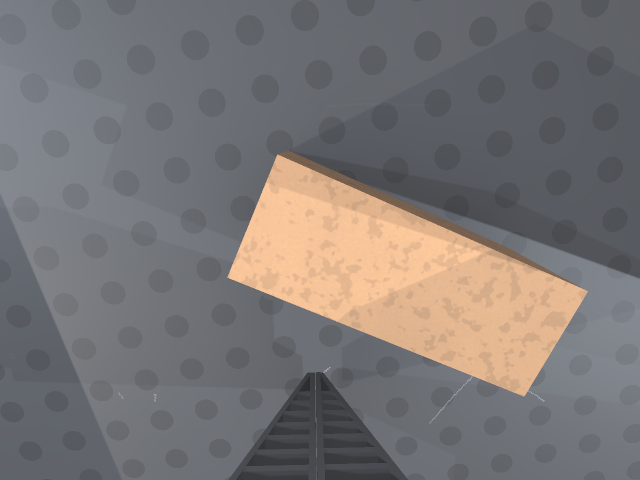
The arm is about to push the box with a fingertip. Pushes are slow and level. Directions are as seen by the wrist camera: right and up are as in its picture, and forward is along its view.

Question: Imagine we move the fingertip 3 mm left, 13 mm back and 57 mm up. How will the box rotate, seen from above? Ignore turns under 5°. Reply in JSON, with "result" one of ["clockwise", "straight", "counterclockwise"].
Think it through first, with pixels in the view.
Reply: The push goes from (315, 389) to (305, 226).
In the view, it goes mostly up.
The center of mass is at (392, 259). Projected to the push's height, it's at (384, 247).
The push's line passes left of the center of mass.
Pushing up, left of the center of mass, turns it clockwise.
Answer: {"result": "clockwise"}
